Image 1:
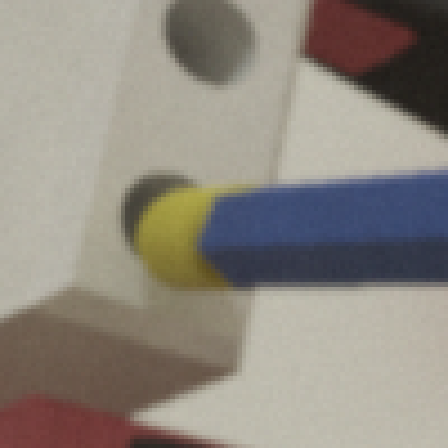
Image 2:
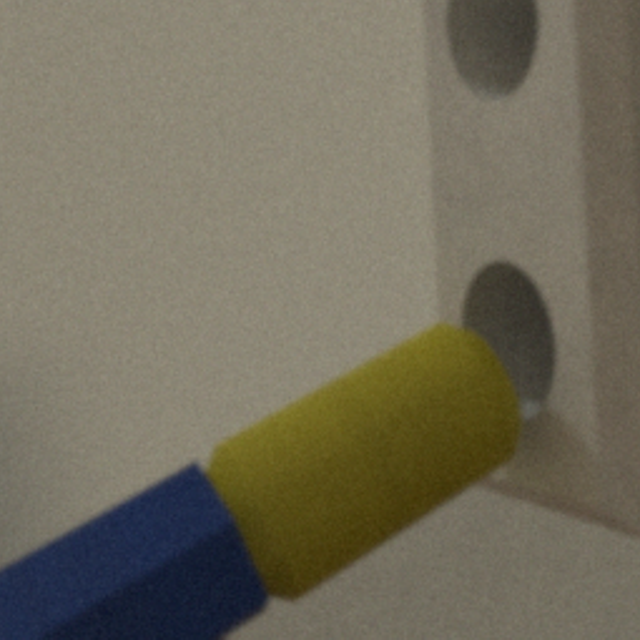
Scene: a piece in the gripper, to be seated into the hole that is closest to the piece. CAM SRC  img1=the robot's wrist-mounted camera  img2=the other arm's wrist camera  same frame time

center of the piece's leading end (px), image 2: [490, 381]
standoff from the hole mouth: 1.5 mm
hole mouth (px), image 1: [172, 223]
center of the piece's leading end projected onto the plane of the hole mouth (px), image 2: [515, 374]
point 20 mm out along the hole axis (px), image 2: [55, 450]
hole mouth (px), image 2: [506, 340]
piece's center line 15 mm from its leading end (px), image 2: [172, 572]
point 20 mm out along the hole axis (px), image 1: [345, 141]
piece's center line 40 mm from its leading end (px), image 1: [422, 227]
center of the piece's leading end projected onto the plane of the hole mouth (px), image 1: [175, 245]
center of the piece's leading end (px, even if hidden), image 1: [187, 240]

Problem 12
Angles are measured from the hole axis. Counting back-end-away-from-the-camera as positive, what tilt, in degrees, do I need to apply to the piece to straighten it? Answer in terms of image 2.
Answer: -14 degrees

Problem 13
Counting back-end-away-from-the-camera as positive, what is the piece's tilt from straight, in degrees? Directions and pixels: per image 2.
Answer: 14 degrees

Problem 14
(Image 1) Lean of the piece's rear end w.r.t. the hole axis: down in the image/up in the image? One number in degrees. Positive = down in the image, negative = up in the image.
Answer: 7

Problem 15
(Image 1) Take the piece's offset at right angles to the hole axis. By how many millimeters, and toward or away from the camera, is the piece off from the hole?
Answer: 0.6 mm toward the camera.
